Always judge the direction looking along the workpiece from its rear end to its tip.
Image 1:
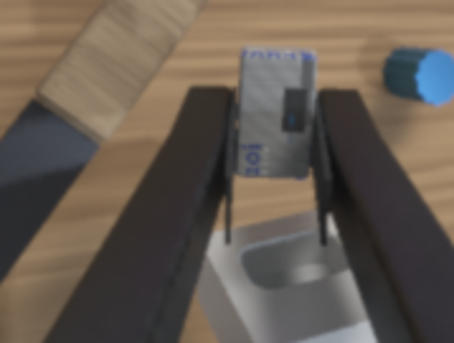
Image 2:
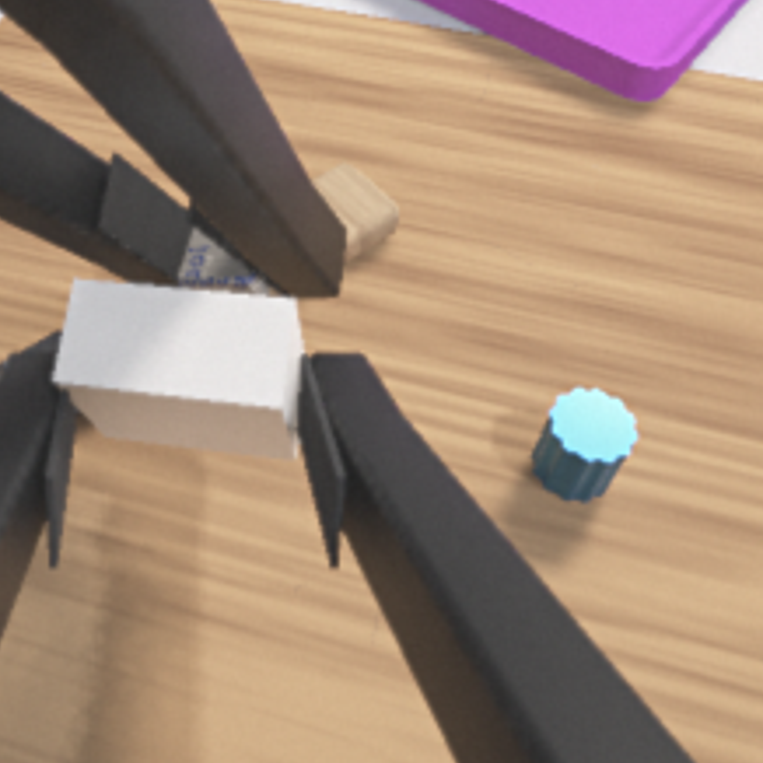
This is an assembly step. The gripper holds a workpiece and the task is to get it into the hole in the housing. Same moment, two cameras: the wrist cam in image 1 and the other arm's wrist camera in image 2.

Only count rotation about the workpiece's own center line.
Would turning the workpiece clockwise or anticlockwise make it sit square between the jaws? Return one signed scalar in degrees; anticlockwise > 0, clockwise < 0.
0
